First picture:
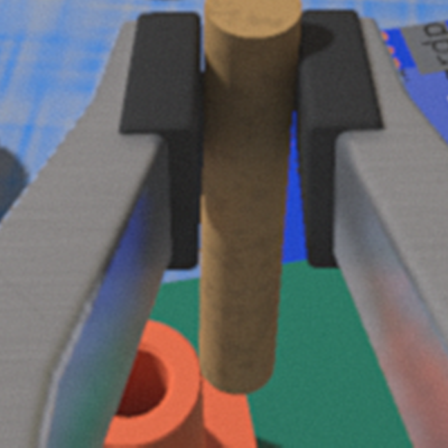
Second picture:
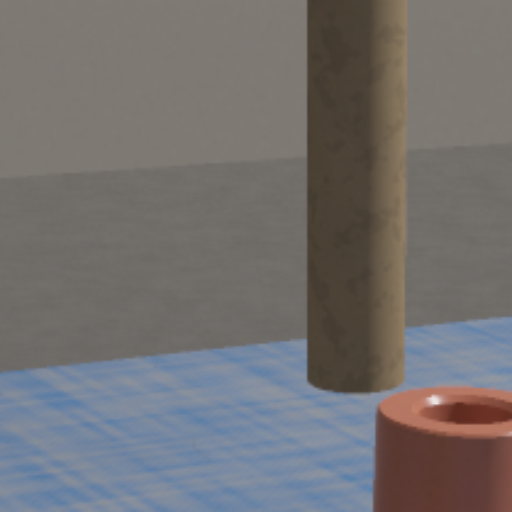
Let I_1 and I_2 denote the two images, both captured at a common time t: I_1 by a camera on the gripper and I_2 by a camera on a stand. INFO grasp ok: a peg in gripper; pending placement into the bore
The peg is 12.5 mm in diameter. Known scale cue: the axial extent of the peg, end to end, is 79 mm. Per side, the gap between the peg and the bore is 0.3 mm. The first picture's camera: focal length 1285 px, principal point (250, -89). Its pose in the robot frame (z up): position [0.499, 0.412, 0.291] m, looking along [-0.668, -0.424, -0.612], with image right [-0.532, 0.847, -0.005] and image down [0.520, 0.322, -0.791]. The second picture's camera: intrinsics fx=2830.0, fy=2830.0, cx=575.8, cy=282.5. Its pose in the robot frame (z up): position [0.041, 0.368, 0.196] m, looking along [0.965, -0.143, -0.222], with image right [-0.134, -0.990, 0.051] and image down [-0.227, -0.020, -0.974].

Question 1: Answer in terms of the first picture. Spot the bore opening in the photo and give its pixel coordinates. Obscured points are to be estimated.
(130, 379)
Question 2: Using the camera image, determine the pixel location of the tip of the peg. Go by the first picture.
(237, 361)
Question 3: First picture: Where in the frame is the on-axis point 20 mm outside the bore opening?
(123, 308)
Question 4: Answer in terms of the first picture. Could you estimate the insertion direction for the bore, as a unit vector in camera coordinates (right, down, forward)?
[0.00, 0.79, 0.61]
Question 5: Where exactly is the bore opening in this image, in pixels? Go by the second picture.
(466, 409)
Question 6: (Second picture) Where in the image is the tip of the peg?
(355, 379)
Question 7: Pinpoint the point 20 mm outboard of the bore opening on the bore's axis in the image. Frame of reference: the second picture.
(473, 264)
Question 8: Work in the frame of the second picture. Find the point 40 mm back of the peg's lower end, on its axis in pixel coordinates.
(357, 76)
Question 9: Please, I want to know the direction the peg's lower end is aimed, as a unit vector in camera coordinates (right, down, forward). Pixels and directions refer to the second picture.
[-0.02, 0.97, 0.25]
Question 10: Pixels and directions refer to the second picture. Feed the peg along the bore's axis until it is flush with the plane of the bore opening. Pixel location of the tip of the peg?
(354, 426)
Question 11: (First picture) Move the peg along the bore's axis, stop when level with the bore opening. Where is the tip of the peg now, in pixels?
(237, 382)
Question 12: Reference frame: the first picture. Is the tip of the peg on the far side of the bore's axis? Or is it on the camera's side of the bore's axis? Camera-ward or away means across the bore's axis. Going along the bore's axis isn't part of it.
Camera's side
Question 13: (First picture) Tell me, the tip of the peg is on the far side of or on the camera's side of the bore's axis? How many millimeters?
Camera's side, 2 mm
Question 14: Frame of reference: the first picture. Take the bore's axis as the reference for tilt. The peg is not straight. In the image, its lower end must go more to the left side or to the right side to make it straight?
right
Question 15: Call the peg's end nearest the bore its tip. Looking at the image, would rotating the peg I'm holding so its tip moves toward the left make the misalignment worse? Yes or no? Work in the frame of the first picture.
Yes
